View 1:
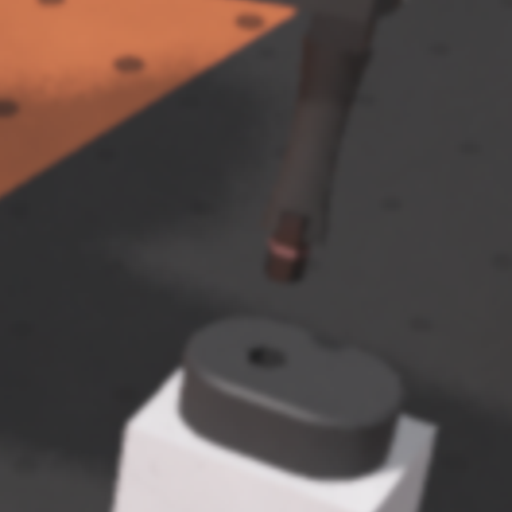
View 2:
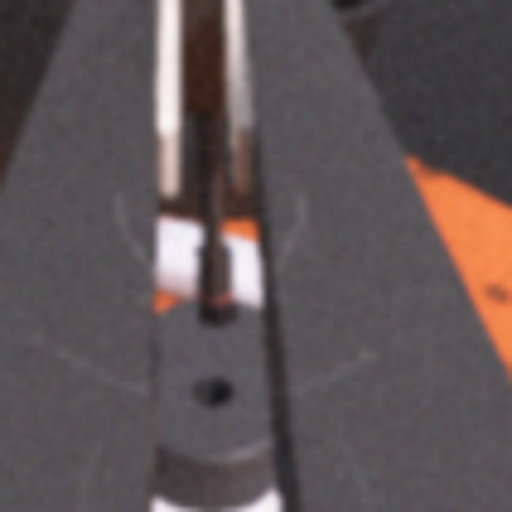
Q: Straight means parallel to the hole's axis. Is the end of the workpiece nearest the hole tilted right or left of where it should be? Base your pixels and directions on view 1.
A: left

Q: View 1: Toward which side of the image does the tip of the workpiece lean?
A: Left

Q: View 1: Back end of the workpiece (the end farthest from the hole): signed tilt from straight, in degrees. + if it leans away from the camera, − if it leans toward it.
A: 5°
